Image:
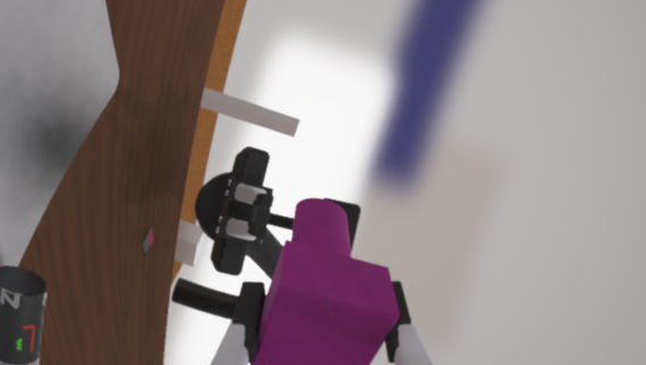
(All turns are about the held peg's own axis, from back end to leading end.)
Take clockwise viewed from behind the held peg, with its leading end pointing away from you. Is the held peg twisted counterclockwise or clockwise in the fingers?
Clockwise
